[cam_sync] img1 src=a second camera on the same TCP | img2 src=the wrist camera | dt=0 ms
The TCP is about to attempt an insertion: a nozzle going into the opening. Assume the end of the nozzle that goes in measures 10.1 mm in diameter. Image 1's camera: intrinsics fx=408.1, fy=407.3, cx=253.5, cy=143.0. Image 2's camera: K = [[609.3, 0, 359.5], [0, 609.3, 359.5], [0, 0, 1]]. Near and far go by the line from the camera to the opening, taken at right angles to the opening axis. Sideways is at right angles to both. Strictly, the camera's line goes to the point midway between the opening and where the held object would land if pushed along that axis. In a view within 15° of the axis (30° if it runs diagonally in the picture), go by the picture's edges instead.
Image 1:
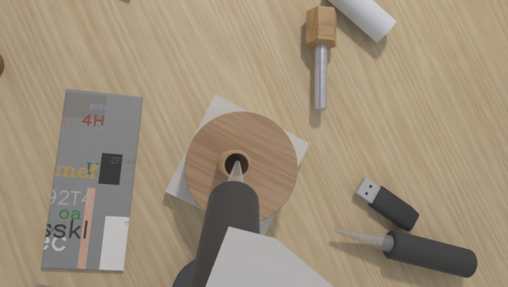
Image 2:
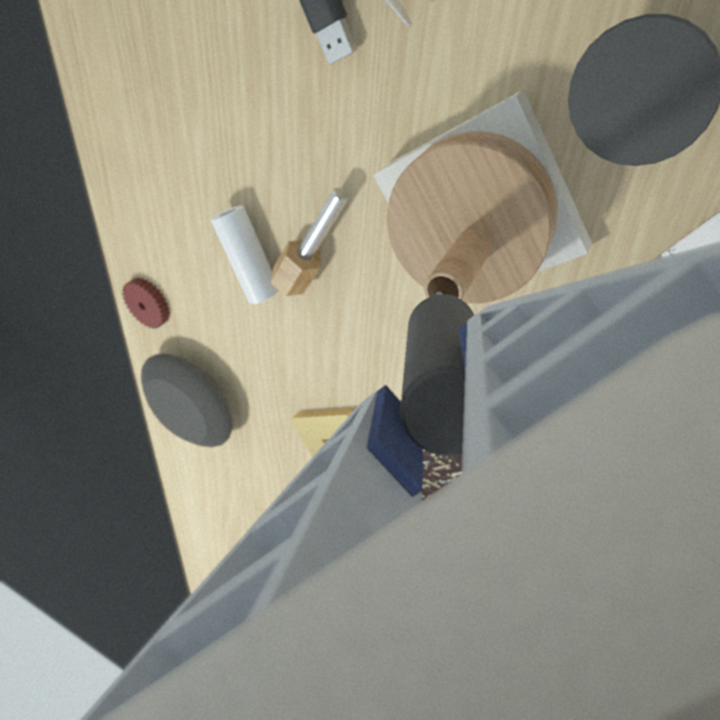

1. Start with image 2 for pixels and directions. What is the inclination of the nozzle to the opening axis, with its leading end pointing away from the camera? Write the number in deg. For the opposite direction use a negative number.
21

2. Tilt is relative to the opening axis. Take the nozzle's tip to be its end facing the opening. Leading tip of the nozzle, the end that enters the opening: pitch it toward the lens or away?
Toward the lens

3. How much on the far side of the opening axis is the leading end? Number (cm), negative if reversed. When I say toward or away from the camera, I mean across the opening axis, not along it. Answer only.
0.10

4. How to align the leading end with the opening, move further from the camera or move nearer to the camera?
Nearer
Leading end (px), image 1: (237, 162)
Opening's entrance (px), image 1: (236, 165)
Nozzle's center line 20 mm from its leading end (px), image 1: (235, 182)
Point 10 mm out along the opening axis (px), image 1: (238, 165)
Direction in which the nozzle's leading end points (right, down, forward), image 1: [0.00, -0.35, 0.94]
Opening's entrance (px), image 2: (442, 291)
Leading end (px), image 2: (439, 294)
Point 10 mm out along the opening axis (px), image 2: (433, 305)
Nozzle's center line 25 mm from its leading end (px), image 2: (441, 315)
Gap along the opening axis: 0.15 cm
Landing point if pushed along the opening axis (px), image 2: (440, 292)
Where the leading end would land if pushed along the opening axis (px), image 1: (237, 162)
